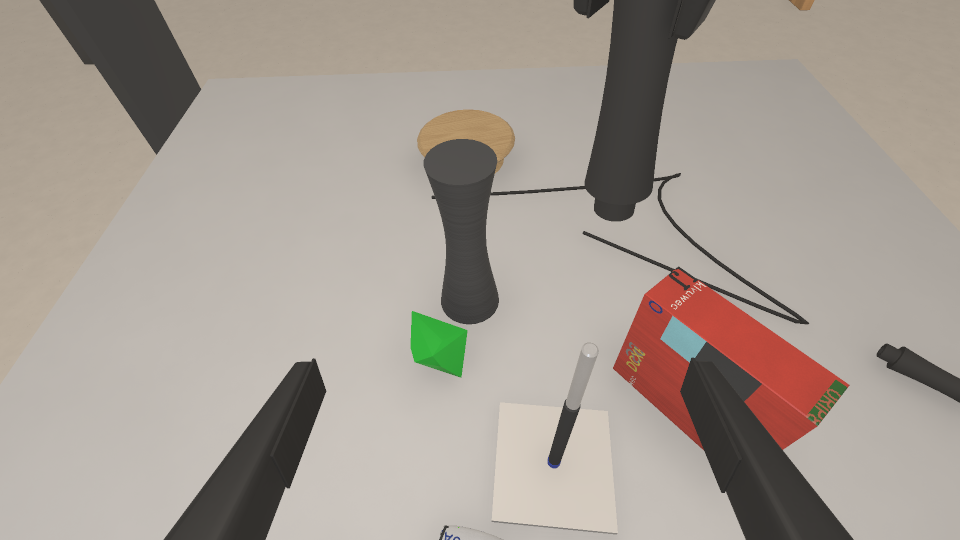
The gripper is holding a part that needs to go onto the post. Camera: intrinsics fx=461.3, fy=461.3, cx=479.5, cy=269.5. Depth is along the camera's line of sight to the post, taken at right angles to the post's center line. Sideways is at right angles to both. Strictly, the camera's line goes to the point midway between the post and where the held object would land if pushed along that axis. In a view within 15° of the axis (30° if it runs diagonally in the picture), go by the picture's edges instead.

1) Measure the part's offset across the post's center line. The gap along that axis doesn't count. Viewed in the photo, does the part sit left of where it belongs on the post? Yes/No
Yes
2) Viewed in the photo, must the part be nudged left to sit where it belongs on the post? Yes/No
No
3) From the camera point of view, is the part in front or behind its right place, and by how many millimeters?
Behind, 8.1 mm
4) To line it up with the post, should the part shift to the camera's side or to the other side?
the camera's side
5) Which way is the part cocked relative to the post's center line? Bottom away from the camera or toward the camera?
toward
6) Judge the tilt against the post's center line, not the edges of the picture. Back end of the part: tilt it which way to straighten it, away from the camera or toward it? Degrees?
Toward the camera, 4°
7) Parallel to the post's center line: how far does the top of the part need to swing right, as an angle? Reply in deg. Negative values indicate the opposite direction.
4
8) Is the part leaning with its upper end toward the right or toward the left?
Its upper end is leaning toward the left.
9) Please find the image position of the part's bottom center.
[613, 209]
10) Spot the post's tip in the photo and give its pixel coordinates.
[590, 348]
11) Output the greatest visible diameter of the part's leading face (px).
41 px
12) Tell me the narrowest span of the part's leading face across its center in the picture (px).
24 px
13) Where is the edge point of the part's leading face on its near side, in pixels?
[609, 221]
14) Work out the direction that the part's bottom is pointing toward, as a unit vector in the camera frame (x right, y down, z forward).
[0.07, 0.71, 0.71]
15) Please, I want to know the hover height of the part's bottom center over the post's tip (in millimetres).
66.7 mm
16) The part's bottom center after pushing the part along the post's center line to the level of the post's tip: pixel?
[581, 328]
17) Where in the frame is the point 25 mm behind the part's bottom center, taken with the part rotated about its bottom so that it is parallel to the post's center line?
[633, 138]
